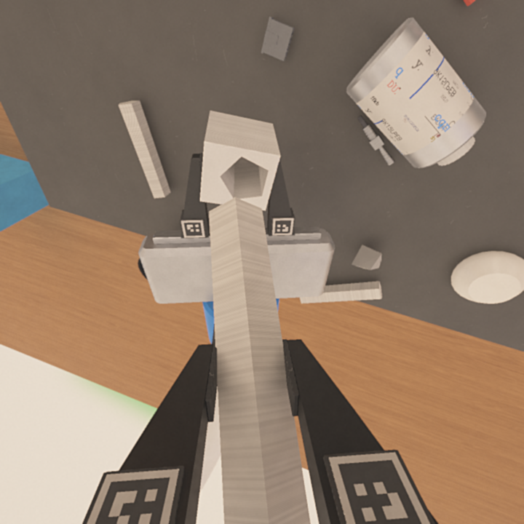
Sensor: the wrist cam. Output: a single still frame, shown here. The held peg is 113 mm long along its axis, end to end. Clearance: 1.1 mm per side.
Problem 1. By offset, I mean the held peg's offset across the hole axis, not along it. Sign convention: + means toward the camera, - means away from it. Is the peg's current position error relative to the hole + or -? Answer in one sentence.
The error is +.

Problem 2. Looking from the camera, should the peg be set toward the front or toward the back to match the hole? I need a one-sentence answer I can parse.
It should be set toward the back.

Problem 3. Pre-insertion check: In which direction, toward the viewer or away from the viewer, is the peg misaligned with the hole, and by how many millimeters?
Toward the viewer, 1.0 mm

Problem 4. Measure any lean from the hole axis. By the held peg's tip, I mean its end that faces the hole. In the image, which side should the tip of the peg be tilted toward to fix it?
Right

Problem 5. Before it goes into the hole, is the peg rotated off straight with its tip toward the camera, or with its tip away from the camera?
It's rotated with its tip toward the camera.

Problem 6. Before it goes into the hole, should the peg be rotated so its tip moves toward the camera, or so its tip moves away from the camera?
It should be rotated so its tip moves away from the camera.

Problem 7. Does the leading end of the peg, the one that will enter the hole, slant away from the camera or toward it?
toward

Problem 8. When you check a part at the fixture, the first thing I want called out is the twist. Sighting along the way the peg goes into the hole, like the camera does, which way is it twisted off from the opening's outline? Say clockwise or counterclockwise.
clockwise

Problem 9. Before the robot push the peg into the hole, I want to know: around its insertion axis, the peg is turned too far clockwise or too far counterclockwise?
Too far clockwise

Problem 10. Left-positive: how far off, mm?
5.1 mm
